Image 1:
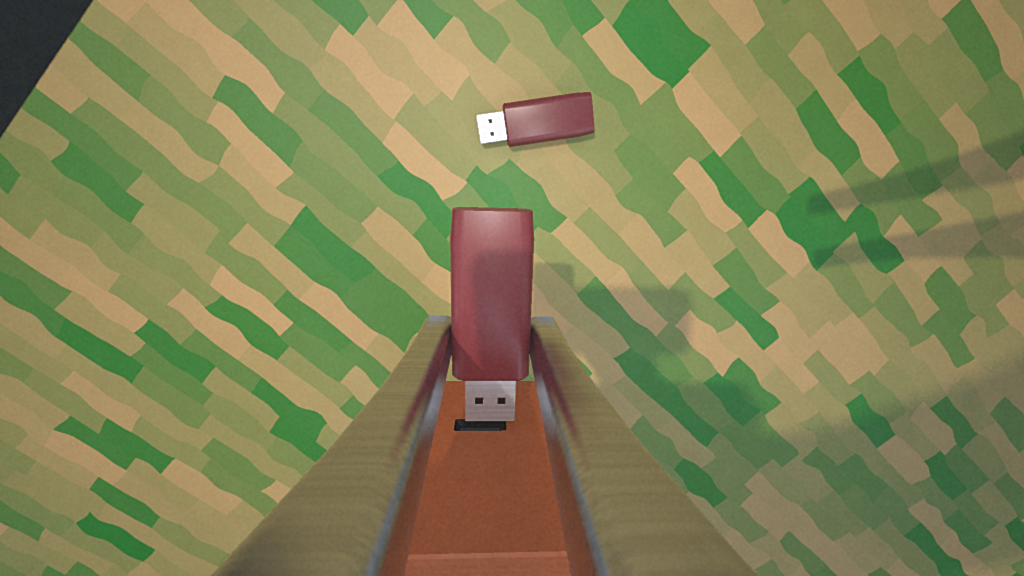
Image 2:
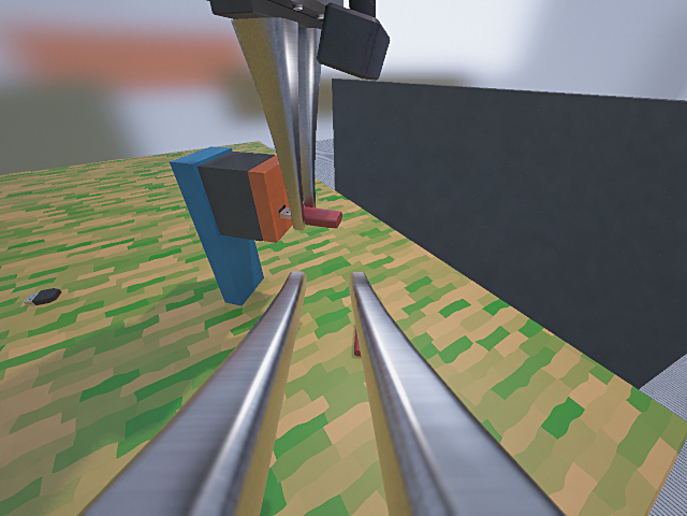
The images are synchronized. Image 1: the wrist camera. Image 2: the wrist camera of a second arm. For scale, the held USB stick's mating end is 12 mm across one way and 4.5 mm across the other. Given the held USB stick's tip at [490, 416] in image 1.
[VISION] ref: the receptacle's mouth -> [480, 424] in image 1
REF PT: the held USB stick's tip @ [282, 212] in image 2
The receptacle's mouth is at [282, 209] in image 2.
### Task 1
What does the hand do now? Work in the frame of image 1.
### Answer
Shift the held USB stick 2.4 mm left and 1.2 mm closer to the camera. Then push it straight in.
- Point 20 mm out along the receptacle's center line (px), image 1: [480, 349]
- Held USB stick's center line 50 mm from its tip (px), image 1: [492, 211]
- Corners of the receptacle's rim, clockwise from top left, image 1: [455, 419], [505, 418], [506, 430], [453, 431]
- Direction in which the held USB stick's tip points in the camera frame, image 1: [-0.03, 0.96, 0.27]
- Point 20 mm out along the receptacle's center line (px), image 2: [303, 212]
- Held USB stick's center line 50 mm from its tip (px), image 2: [338, 219]
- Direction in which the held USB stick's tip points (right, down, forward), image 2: [-0.96, -0.16, 0.22]
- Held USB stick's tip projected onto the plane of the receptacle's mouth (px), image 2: [281, 212]
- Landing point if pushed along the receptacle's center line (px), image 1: [490, 421]

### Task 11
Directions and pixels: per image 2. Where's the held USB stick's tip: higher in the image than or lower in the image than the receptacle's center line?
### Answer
Lower

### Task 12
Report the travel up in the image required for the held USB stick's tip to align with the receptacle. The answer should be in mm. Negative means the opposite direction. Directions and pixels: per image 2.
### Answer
2.2
